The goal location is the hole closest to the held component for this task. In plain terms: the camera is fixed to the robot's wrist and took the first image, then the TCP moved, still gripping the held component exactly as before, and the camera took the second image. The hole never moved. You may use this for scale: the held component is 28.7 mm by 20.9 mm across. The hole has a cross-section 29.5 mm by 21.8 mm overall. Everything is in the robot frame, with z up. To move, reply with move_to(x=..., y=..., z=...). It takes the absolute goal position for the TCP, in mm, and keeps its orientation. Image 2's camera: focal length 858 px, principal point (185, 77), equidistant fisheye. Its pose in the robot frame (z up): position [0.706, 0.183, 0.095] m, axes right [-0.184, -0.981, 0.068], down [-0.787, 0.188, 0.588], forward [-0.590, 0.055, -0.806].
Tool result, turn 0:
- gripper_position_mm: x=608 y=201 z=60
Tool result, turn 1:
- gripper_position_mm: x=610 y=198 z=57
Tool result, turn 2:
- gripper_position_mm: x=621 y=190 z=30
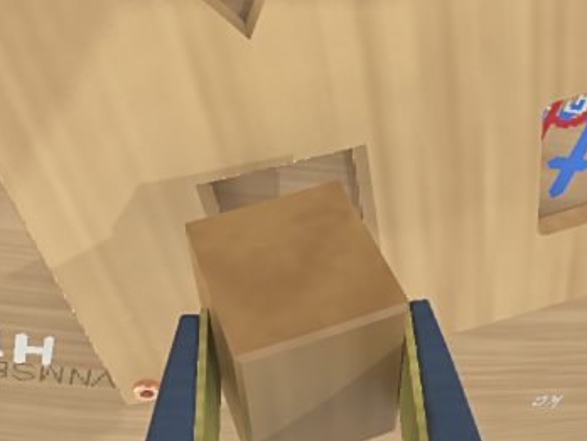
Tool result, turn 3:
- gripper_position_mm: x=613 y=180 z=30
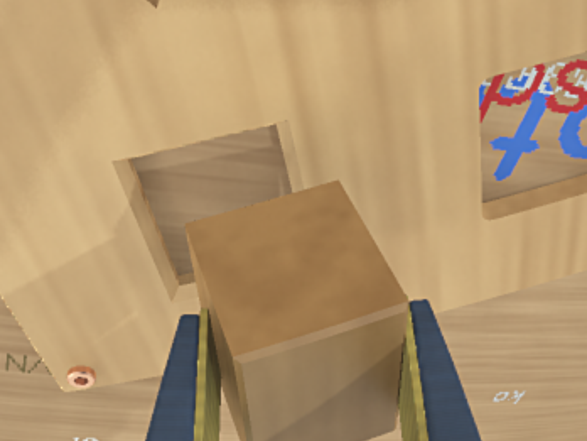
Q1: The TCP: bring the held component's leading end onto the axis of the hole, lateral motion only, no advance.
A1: move_to(x=612, y=185, z=30)

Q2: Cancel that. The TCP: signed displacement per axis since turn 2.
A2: x=-8 y=-10 z=0
